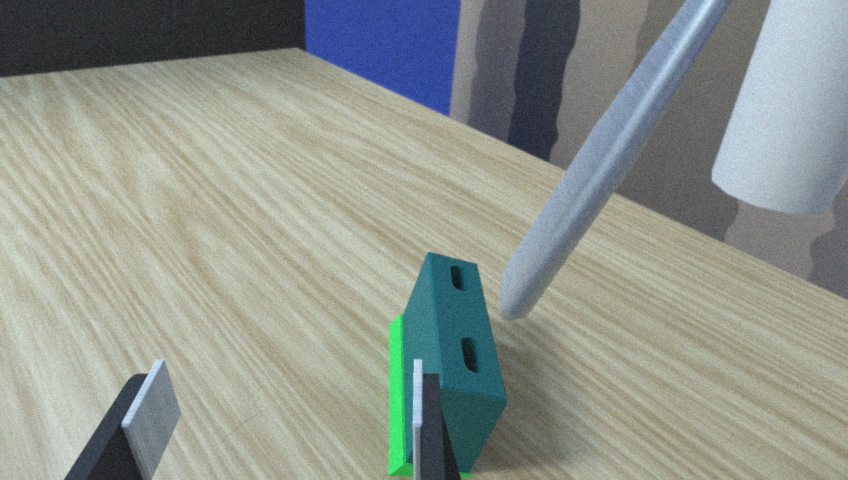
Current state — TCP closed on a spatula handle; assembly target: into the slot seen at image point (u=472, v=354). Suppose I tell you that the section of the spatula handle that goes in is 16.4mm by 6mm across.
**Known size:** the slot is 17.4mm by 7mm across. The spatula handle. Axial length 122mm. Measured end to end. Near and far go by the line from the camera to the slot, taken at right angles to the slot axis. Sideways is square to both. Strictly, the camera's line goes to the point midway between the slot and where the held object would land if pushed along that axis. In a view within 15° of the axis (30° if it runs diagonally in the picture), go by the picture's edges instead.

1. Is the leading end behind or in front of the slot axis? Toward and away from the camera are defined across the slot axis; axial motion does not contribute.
In front

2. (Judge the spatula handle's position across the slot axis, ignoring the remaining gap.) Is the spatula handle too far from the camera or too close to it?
Too close to the camera, by 53.5 mm.

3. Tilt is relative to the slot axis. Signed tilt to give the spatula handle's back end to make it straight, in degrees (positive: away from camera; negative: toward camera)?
+2°

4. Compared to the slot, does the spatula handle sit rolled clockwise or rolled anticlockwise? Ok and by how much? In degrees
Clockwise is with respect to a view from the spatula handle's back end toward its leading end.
9 deg clockwise

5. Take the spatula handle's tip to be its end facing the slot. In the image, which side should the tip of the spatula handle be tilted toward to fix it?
Right

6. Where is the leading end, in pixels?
(506, 305)

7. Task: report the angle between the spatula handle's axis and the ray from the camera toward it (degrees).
57

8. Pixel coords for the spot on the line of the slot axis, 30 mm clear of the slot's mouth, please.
(505, 285)

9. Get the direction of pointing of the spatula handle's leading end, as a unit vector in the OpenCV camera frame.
[-0.39, 0.76, 0.52]

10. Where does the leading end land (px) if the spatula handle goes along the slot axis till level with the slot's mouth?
(425, 469)
